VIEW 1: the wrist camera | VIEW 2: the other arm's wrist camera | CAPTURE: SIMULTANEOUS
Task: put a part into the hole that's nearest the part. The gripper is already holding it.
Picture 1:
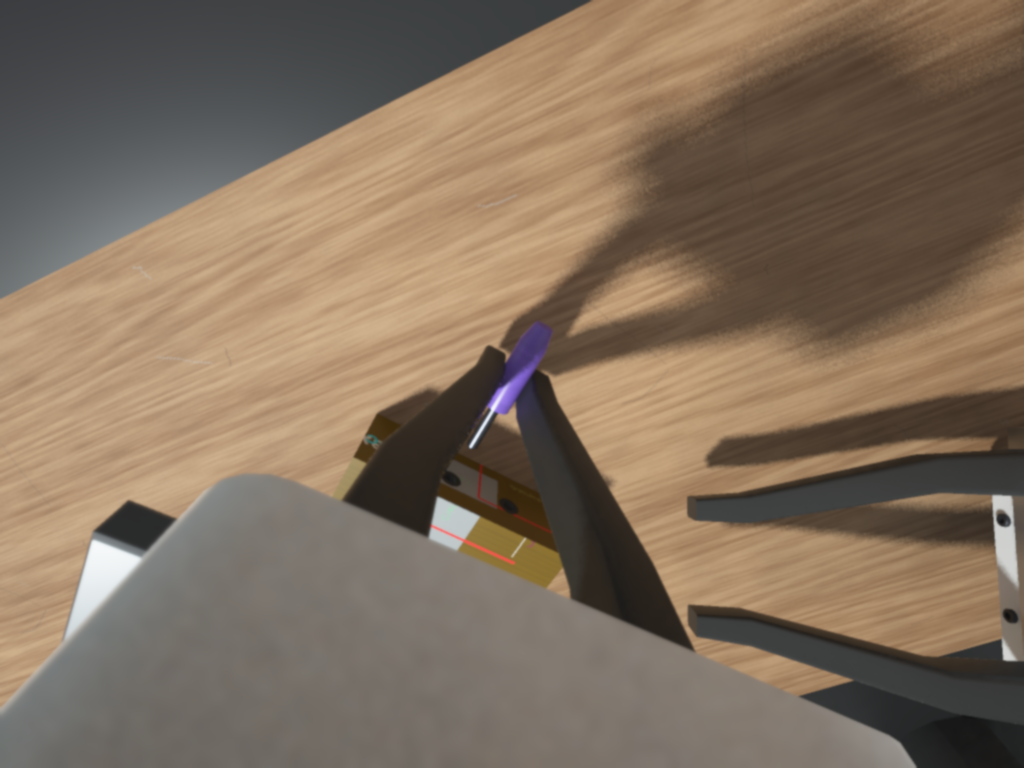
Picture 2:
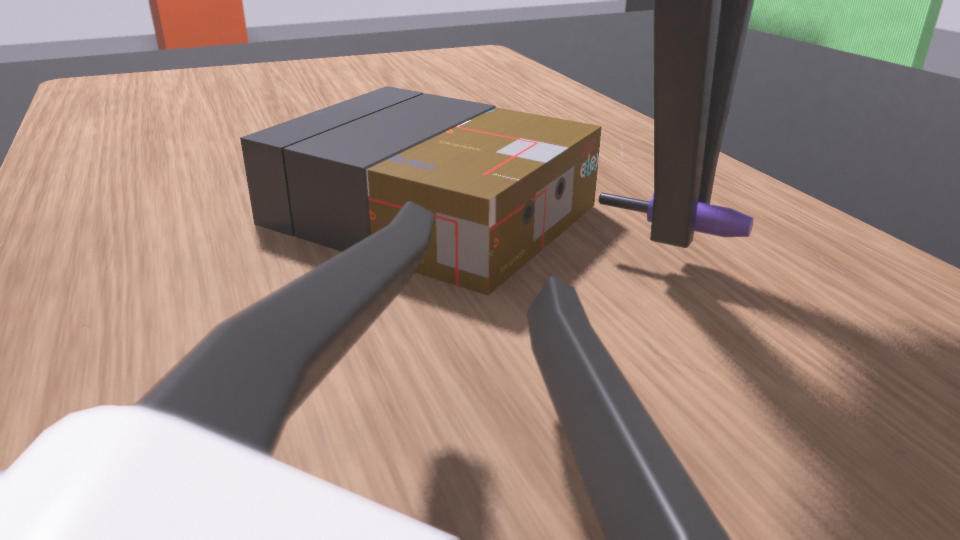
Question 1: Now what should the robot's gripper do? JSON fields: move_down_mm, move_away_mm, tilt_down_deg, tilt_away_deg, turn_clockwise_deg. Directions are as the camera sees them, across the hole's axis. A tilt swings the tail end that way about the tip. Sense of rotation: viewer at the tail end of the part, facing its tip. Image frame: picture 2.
{"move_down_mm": -0.2, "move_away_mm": 0.1, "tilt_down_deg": 2, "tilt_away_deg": 0, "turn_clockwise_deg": 0}
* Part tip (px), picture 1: (471,446)
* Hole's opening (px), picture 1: (450,478)
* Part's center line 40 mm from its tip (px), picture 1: (529,351)
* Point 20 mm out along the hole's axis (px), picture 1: (478,435)
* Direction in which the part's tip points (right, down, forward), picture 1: [-0.49, 0.80, 0.35]
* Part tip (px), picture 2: (600,198)
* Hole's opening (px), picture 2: (560,188)
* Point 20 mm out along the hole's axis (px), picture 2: (614,200)
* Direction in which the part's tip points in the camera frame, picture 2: [-0.87, -0.23, 0.44]
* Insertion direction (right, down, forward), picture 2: [-0.86, -0.26, 0.45]
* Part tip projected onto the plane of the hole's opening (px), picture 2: (560,188)
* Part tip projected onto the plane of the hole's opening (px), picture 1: (451,478)
